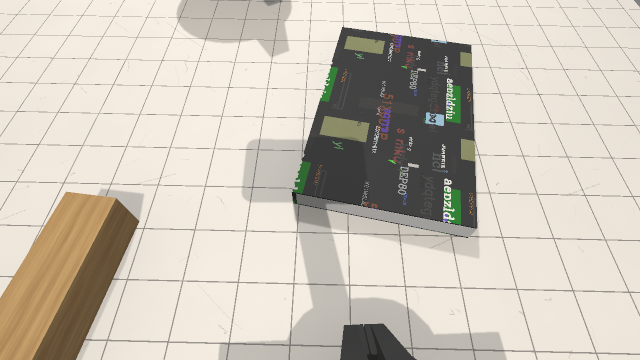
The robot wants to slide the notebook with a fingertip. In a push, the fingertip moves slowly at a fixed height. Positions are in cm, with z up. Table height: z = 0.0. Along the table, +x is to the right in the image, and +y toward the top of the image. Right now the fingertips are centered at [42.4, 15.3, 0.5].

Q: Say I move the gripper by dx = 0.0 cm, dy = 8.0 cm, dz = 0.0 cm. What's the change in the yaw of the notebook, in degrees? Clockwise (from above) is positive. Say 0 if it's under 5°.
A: 7

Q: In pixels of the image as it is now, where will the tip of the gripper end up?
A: [352, 163]

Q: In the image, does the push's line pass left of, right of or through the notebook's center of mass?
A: Left of it
